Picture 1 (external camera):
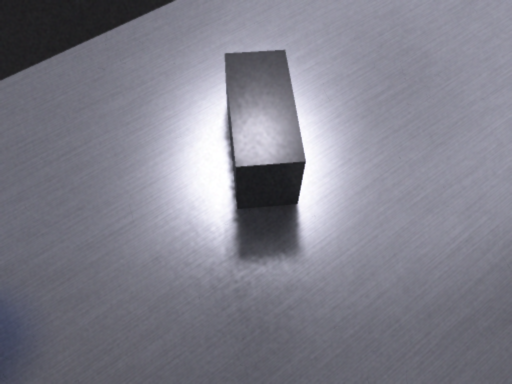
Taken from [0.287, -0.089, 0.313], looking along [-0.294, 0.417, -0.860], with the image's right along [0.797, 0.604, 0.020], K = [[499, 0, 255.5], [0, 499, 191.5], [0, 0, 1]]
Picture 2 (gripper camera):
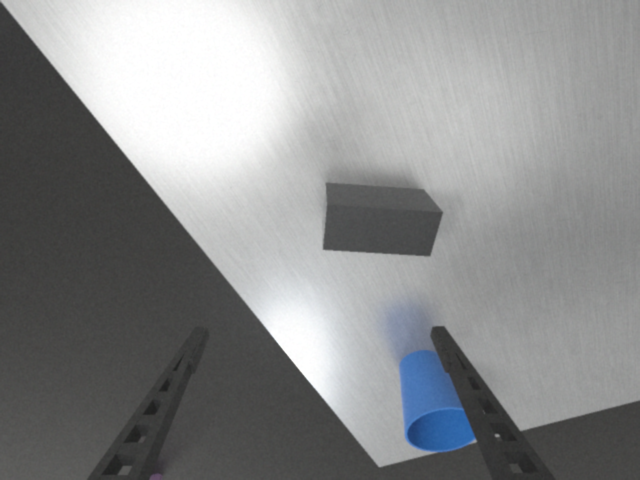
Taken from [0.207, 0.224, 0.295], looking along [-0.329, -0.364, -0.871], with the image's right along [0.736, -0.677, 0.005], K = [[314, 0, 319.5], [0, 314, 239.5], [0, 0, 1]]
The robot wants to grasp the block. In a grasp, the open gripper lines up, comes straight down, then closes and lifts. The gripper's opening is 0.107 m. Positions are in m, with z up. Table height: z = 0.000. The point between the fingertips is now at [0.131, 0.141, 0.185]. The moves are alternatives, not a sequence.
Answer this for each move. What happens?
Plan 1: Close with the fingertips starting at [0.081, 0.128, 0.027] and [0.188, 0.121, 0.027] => It slips out as the fingers close.
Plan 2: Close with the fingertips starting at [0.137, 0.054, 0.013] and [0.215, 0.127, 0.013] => It's held firmly, and lifts cleanly.
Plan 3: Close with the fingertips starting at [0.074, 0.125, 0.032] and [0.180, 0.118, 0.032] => It slips out as the fingers close.
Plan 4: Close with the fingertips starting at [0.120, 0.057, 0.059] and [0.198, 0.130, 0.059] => The fingers miss it, and close on air.
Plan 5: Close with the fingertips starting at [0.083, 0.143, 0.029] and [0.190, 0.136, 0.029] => It slips out as the fingers close.
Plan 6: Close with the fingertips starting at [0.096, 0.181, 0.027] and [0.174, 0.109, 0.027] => A finger hits the block on the way in.
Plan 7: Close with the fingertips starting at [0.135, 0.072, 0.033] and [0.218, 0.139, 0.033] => It's held firmly, and lifts cleanly.
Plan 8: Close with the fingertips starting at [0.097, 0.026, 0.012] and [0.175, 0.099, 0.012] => A finger hits the block on the way in.
